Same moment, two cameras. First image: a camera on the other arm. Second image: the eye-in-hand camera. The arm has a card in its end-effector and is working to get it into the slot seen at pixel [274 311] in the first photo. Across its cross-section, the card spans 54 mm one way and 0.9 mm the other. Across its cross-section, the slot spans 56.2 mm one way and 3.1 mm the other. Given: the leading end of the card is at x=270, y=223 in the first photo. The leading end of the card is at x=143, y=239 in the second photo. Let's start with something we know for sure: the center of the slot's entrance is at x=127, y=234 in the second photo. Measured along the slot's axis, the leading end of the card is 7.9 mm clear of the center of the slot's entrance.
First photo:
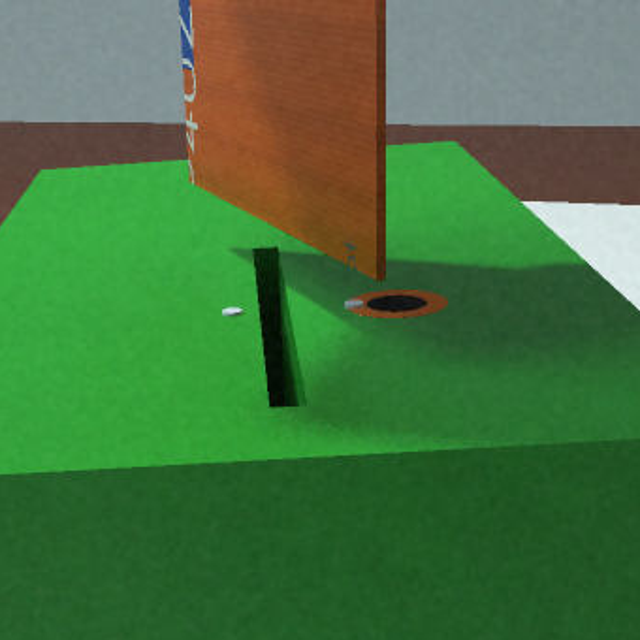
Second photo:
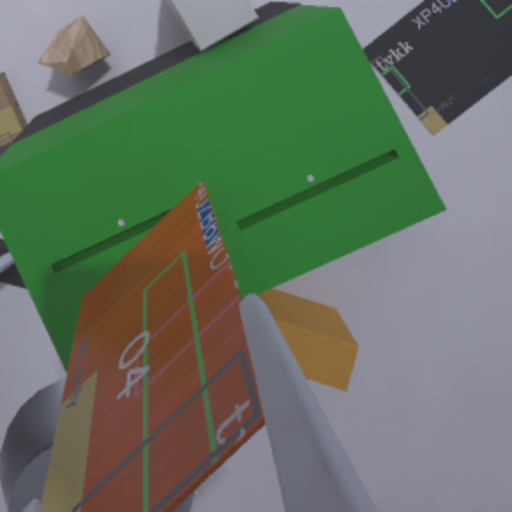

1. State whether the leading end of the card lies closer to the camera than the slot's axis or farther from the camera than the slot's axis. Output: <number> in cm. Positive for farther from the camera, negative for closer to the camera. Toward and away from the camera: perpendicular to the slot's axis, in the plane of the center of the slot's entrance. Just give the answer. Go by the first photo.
0.6
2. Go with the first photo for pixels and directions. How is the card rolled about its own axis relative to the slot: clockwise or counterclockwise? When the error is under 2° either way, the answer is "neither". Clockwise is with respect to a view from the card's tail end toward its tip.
Counterclockwise
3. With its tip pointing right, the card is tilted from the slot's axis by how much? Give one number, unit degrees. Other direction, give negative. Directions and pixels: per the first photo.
-0.6
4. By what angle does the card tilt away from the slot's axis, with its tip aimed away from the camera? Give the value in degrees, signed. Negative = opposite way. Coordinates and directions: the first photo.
-0.1
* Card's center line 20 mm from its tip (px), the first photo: x=263, y=23
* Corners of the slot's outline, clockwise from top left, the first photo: x=252, y=248, x=277, y=246, x=307, y=405, x=269, y=407
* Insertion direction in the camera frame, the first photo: [0.07, 0.92, 0.38]
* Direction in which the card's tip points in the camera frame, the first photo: [0.06, 0.92, 0.38]
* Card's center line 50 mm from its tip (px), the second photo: x=142, y=354
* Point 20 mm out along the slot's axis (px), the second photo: x=124, y=267
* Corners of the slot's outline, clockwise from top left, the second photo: x=50, y=264, x=201, y=194, x=205, y=203, x=54, y=273
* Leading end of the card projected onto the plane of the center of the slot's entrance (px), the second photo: x=143, y=227
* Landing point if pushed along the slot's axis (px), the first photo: x=273, y=295
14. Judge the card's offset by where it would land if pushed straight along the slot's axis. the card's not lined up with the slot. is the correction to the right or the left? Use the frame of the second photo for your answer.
to the left
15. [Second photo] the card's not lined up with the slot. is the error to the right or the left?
to the right
